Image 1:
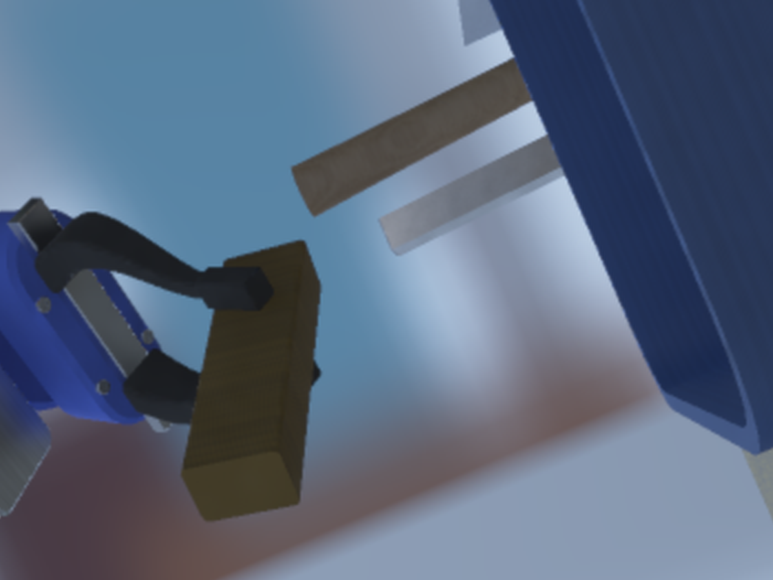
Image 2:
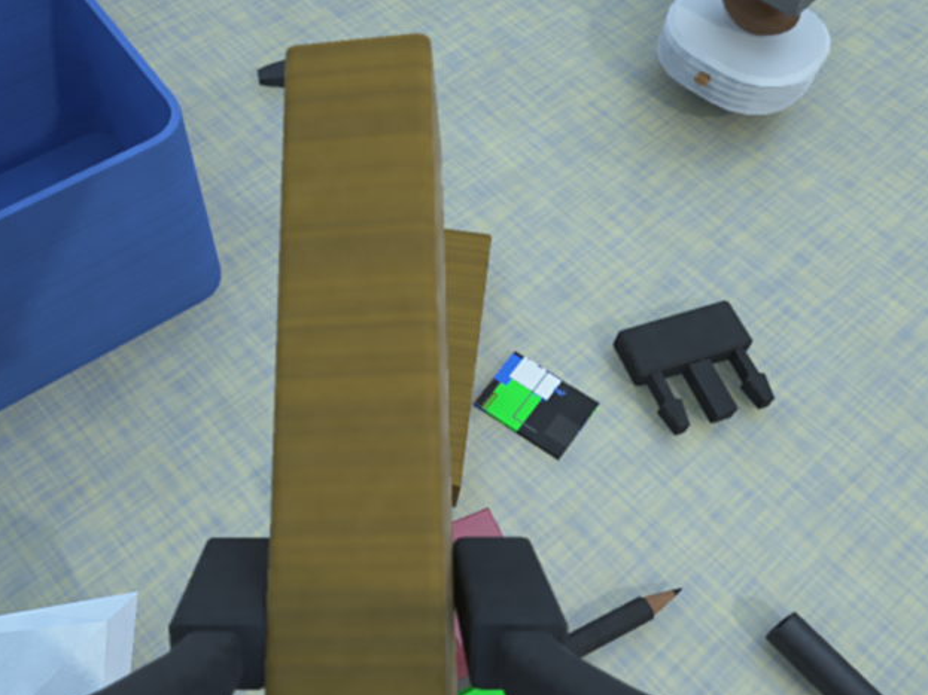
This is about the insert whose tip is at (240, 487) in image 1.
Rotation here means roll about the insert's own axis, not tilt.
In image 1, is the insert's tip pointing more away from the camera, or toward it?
Toward
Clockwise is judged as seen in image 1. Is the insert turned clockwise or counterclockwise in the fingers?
Clockwise
